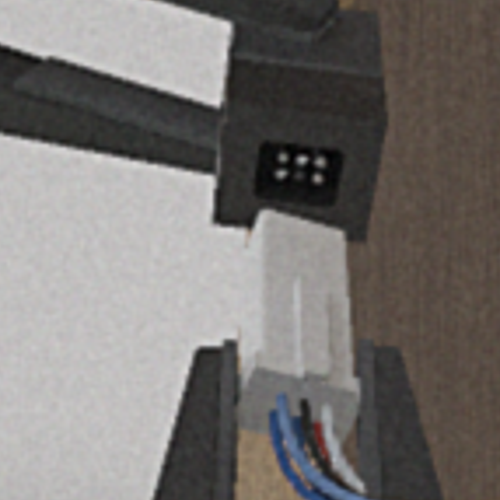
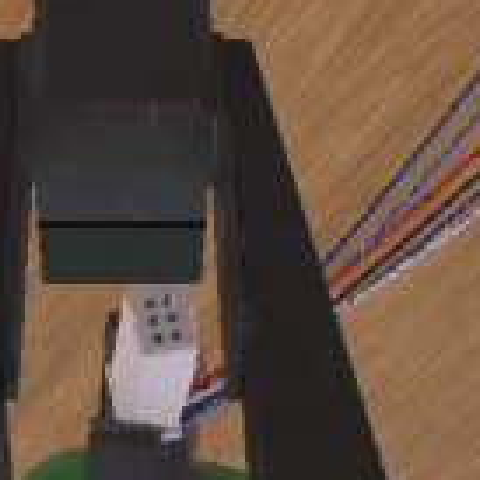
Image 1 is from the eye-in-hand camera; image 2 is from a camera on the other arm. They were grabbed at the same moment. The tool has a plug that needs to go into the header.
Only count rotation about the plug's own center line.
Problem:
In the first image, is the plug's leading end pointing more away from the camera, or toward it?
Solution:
Away
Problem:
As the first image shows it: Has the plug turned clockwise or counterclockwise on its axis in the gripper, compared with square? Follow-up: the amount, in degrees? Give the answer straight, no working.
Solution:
20° clockwise
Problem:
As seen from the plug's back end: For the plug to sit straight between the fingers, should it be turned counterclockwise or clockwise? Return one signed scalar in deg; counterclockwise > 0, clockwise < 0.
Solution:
+20
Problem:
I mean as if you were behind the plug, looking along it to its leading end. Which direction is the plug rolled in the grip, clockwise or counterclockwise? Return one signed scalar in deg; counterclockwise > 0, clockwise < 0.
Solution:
-20
